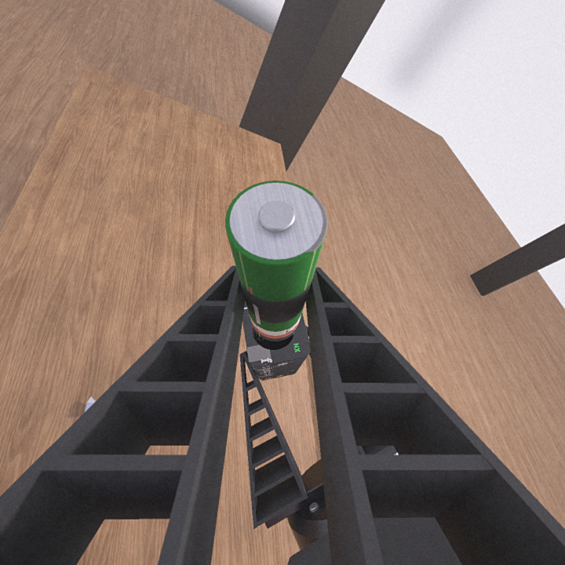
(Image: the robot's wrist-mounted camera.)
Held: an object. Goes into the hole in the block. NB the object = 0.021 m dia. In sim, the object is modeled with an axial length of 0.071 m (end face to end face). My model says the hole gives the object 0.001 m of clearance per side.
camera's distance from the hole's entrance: 14.9 cm
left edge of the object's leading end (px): (251, 317)
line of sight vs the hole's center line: 14°
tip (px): (275, 317)
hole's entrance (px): (273, 328)
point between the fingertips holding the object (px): (275, 284)
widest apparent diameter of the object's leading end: 48 px
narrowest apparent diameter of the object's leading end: 46 px
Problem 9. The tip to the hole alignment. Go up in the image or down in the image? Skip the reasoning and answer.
up
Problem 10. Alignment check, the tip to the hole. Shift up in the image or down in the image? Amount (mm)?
up, 2.3 mm
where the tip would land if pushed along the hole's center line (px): (275, 332)
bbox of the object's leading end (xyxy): [251, 295, 299, 341]
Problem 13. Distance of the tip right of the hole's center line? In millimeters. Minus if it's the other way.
0.8
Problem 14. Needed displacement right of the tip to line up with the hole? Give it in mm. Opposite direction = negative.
-0.8
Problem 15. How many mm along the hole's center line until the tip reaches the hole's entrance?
Unclear when looking along the axis: probably 23 to 39 mm. A look from the side would settle it.
